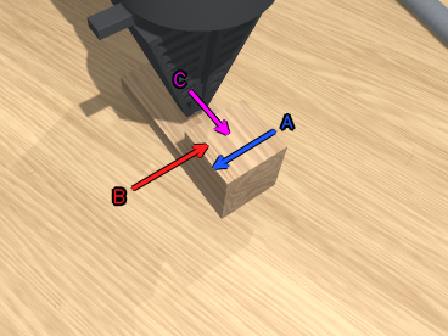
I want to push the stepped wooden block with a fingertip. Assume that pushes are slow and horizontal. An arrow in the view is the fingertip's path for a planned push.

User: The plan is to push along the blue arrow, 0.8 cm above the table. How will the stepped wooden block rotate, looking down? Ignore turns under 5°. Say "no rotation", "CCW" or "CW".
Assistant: CW
